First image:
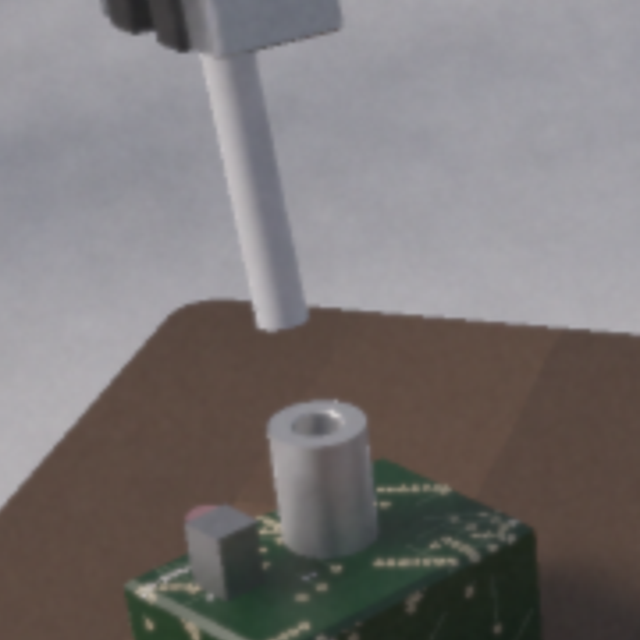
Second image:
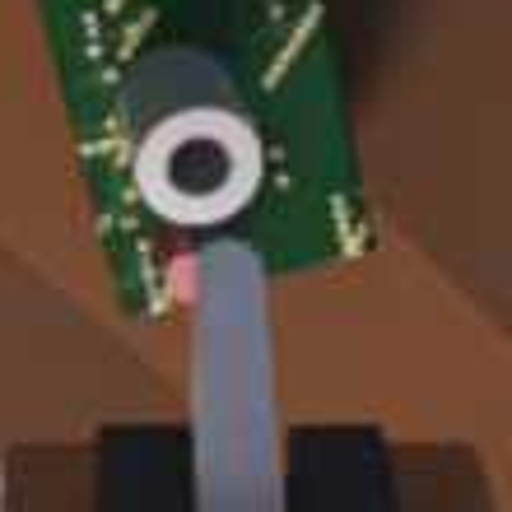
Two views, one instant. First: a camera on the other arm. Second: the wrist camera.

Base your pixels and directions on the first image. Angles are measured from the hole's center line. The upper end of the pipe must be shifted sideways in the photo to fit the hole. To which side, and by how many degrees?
Right, 4°
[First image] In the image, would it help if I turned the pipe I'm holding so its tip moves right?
No
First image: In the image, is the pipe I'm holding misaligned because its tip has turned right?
Yes
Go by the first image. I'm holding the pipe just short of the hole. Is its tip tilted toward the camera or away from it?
Toward the camera.
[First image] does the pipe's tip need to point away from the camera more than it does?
yes
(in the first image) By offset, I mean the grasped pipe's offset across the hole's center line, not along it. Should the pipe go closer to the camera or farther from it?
Farther
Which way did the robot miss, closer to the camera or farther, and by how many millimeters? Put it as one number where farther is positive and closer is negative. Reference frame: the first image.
-1.1 mm
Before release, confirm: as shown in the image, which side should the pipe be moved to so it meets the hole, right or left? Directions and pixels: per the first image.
Right
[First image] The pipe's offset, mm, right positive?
-2.6 mm
